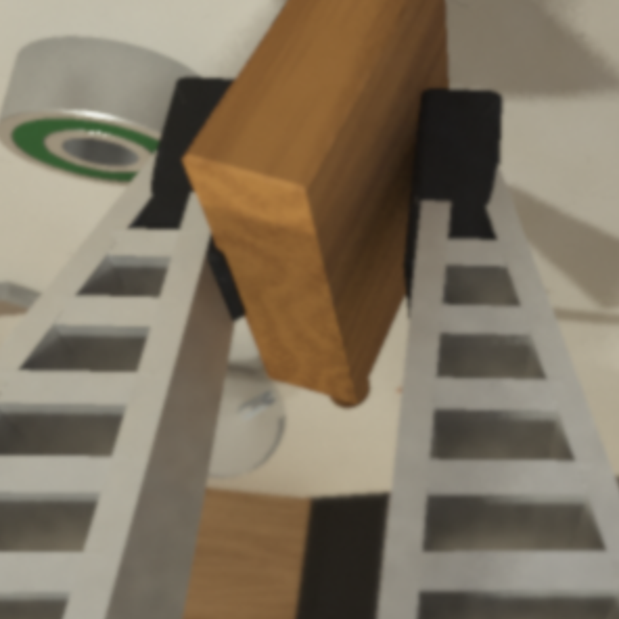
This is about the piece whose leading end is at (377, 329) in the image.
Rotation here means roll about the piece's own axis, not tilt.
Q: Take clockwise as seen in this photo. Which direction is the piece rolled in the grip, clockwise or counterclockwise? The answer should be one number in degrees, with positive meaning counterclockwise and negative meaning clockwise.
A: -16
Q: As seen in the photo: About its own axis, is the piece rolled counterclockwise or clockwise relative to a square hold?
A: clockwise
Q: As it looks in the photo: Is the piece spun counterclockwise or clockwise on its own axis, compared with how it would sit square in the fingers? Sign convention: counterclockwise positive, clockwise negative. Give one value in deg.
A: -16
